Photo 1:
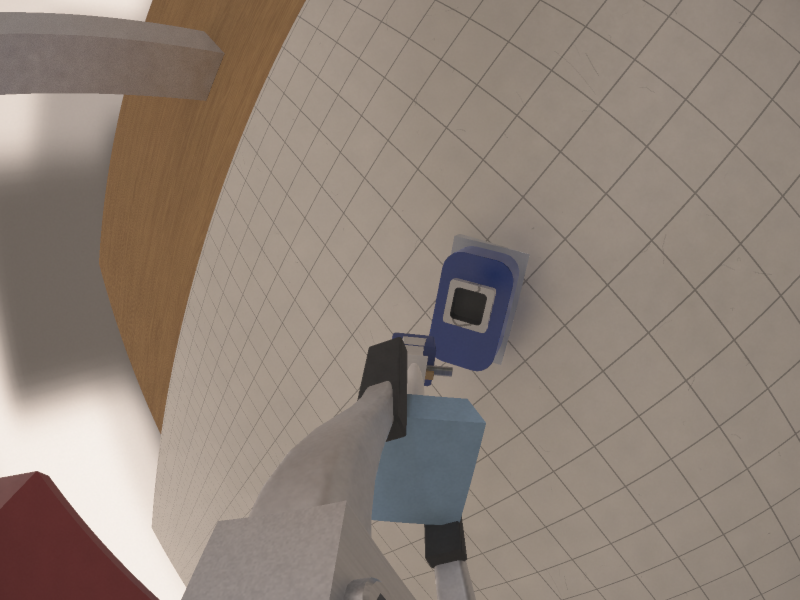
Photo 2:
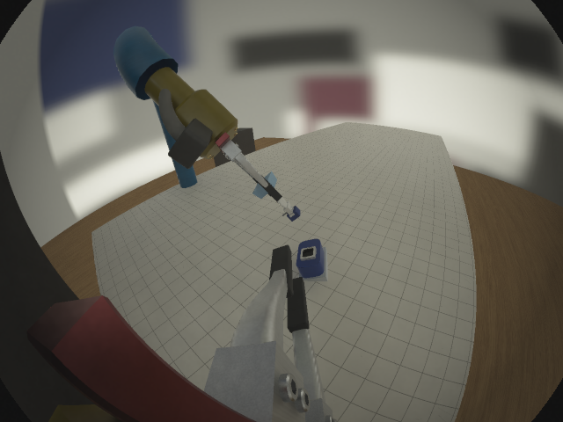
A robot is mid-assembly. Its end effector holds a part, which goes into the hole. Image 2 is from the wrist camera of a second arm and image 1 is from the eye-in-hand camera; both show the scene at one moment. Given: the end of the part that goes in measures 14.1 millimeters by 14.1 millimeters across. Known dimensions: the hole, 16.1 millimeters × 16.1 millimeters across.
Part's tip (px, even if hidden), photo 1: [411, 352]
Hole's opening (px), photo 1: [468, 306]
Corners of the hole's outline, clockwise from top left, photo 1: [455, 286], [487, 295], [480, 326], [448, 317]
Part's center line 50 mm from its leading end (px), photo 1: [412, 443]
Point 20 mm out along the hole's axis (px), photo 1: [456, 318]
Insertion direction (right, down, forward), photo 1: [0.39, -0.24, 0.89]
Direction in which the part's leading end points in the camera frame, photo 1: [0.02, -0.31, 0.95]
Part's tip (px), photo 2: [296, 216]
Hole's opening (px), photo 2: [307, 252]
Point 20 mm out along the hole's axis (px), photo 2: [303, 242]
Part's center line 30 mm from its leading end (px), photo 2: [280, 199]
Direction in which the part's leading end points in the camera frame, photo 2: [0.68, 0.67, 0.31]
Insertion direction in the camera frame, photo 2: [0.36, 0.82, 0.45]
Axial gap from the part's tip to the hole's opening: 63.8 mm
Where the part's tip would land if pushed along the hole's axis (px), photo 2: [310, 252]
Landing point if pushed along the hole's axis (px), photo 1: [460, 304]
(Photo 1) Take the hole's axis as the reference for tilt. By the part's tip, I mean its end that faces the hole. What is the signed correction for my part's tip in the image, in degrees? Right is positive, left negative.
22°
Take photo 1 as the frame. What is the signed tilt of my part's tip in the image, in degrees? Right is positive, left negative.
-22°
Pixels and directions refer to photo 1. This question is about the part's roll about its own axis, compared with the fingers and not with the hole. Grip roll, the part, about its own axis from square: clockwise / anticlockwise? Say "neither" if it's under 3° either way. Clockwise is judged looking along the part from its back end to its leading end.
Clockwise
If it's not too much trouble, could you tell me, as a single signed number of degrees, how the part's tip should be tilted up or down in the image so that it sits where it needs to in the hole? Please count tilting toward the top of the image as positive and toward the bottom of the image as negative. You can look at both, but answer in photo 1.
-3°
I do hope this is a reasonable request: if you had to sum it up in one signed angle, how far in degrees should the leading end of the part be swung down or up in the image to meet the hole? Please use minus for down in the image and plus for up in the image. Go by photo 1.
-3°
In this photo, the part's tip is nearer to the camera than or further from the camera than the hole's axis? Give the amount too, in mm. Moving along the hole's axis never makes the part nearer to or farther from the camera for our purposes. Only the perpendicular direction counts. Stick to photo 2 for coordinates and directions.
Nearer, 1.0 mm
